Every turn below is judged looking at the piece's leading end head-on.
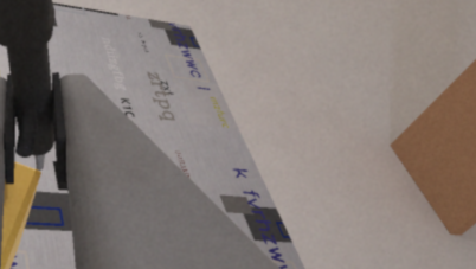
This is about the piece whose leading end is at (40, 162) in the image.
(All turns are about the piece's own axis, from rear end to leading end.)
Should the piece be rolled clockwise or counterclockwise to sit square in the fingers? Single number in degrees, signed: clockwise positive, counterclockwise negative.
8
